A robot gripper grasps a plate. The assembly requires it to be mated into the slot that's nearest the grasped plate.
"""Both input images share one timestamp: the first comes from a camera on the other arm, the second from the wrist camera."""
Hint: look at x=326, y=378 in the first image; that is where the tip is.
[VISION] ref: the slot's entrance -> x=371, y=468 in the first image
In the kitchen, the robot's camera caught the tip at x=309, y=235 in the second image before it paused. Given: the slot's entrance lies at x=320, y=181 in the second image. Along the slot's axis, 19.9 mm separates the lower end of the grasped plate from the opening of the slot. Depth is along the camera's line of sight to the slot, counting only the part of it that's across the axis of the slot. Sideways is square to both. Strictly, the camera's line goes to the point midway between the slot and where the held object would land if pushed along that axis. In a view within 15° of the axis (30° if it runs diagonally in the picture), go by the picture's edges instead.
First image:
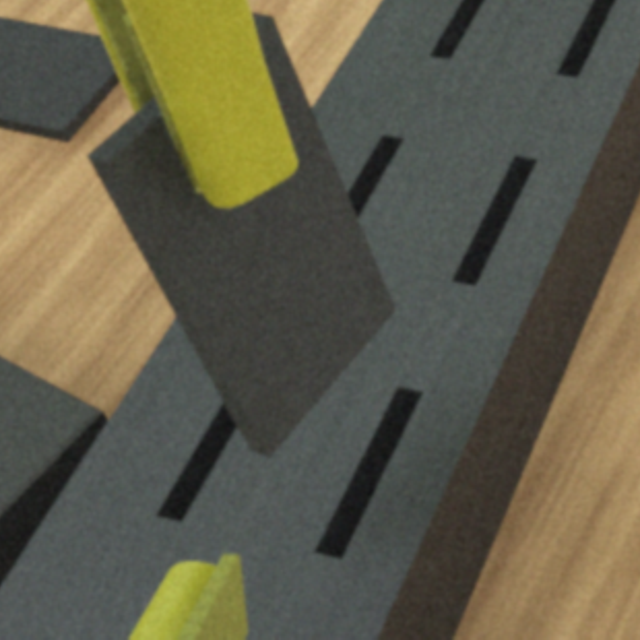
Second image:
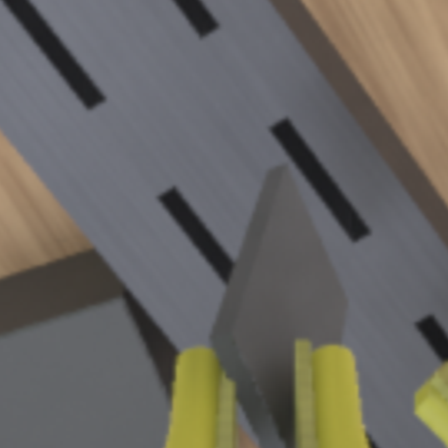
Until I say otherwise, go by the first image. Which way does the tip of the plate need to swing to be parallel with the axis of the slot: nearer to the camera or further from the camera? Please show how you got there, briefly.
Tip at x=326, y=378
30 mm back along its center line: x=248, y=216
If it were straight, that would be at x=262, y=232
The difference has a component of 21.9 px further from the camera
At about 5.75 px/mm, that's 21.9 / 5.75 = 3.8 mm
Its back end leans asin(3.8 / 30) = 7° that way, so its tip points nearer to the camera
Final answer: Further
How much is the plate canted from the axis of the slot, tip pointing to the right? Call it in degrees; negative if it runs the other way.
2
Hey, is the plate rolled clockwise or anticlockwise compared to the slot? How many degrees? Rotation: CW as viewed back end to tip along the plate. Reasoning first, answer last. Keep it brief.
Across its tip, its midline runs from x=260, y=455 to x=387, y=308
Matched to the slot, that would run from x=277, y=459 to x=371, y=304
So it's rolled about 11° clockwise
Final answer: Clockwise, 11 degrees
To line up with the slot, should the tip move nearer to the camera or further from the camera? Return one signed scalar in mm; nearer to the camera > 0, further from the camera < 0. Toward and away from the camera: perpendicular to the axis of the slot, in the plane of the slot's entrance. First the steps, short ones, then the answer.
The first image: tip at x=326, y=378, slot at x=371, y=468
The second image: tip at x=309, y=235, slot at x=320, y=181
Let g be the gap along the axis, d the offset away from the first image's camera, and s the offset to the right in the first image
s ≈ -0.7 mm
In the first image it looks 13.5 mm out along the axis: 0.59 g + 0.81 d = 13.5
In the second image it looks -2.3 mm across the axis (right is positive): -0.97 d + 0.25 s = -2.3
Solving: g = 19.9 mm, d = 2.2 mm
Final answer: 2.2
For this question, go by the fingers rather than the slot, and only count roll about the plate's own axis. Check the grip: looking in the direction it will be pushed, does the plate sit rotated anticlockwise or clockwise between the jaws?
It sits rotated anticlockwise between the jaws.
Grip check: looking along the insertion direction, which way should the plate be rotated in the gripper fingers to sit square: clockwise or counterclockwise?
Clockwise
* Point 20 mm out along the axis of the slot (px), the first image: x=336, y=387
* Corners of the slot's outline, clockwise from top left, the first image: x=397, y=386, x=423, y=391, x=341, y=559, x=313, y=552
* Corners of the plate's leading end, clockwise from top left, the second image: x=268, y=168, x=286, y=162, x=349, y=300, x=330, y=305
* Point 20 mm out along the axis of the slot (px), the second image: x=322, y=234
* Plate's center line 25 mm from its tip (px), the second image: x=288, y=316
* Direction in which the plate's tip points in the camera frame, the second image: [0.14, -0.32, 0.94]
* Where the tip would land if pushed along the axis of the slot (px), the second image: x=308, y=182
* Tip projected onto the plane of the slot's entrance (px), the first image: x=361, y=459
